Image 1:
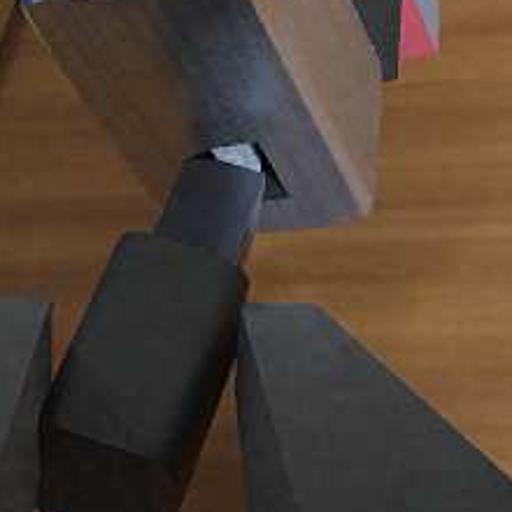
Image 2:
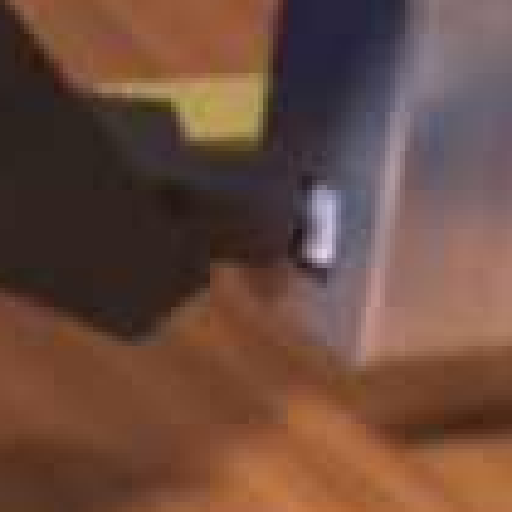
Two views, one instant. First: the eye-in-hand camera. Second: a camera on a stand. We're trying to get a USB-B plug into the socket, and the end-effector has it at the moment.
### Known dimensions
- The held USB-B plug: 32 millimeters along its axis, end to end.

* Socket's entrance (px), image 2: [308, 224]
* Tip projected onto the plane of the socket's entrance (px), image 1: [227, 163]
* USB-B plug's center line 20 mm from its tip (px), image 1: [149, 368]
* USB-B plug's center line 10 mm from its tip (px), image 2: [176, 196]
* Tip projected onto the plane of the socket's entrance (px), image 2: [311, 204]
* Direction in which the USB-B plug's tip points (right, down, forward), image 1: [0.33, -0.66, 0.67]
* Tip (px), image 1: [223, 189]

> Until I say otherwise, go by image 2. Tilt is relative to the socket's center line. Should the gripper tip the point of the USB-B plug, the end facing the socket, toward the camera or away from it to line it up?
Away from it
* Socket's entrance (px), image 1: [233, 175]
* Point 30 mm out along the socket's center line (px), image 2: [1, 259]
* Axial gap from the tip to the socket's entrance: 0.29 cm
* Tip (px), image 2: [282, 207]

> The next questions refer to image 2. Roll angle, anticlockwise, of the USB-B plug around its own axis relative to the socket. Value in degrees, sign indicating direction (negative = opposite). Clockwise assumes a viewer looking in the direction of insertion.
-25

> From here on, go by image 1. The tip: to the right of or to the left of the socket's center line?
Left
